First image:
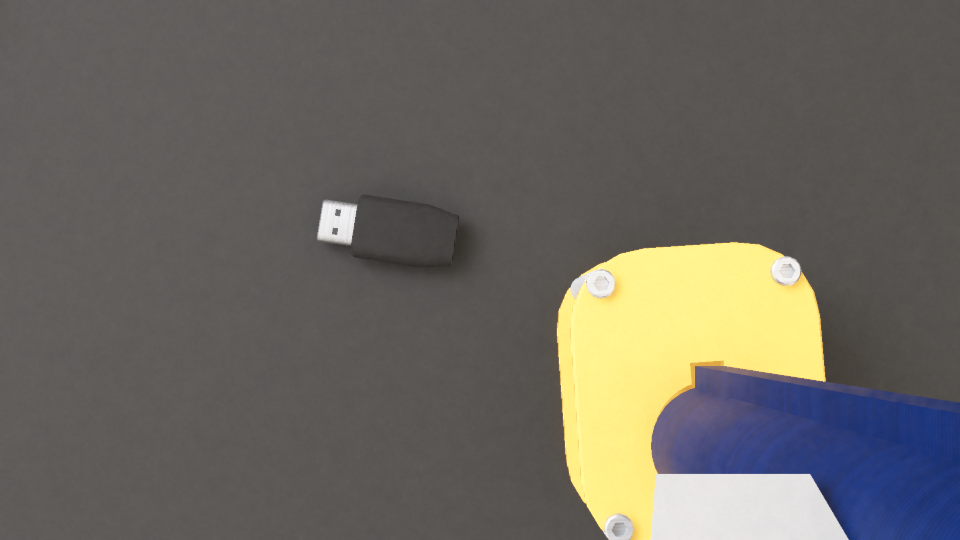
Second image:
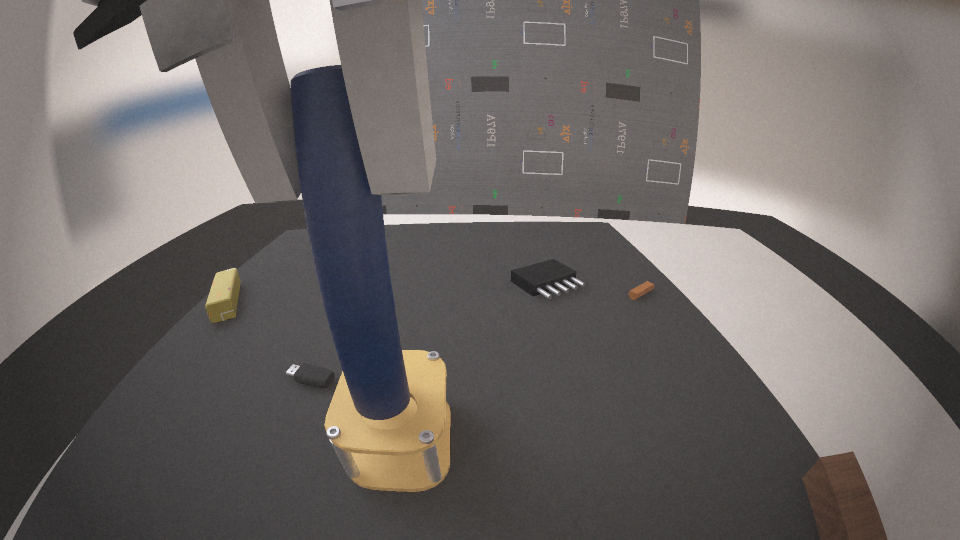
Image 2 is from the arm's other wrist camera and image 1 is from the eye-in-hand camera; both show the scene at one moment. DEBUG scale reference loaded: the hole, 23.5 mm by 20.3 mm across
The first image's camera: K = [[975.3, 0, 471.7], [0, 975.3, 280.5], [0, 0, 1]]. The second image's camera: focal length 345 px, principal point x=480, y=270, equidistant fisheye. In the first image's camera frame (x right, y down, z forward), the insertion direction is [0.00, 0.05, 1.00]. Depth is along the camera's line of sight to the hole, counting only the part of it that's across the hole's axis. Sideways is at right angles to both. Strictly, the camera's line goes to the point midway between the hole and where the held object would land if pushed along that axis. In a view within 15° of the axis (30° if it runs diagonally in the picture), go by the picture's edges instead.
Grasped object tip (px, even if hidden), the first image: x=709, y=445
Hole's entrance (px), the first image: x=713, y=441
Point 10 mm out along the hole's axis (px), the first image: x=728, y=448
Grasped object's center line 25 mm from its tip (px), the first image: x=754, y=467
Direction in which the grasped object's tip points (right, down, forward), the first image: [0.00, 0.05, 1.00]
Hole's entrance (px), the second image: x=388, y=407
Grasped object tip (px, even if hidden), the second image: x=382, y=400
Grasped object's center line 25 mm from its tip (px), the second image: x=368, y=343
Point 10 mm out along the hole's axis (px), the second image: x=383, y=387
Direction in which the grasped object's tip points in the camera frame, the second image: [0.01, 0.90, 0.43]
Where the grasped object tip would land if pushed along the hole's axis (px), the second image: x=384, y=407
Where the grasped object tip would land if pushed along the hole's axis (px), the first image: x=704, y=442
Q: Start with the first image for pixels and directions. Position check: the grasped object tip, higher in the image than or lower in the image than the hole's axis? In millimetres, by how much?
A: 0.9 mm lower
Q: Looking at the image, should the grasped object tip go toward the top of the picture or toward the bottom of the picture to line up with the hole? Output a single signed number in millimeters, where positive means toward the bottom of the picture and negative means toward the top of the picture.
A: -0.9
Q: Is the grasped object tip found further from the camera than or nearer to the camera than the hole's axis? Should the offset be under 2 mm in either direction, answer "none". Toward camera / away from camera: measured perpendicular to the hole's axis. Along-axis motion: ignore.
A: none
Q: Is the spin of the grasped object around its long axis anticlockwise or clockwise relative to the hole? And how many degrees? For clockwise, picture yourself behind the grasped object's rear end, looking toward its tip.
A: 4° clockwise
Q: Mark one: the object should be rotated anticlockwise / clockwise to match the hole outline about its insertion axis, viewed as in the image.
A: anticlockwise
